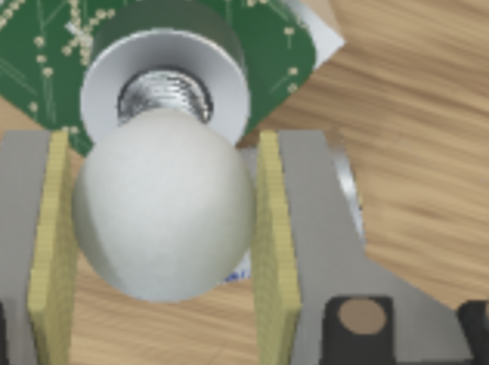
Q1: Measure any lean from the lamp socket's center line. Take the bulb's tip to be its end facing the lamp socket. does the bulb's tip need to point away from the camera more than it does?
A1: no
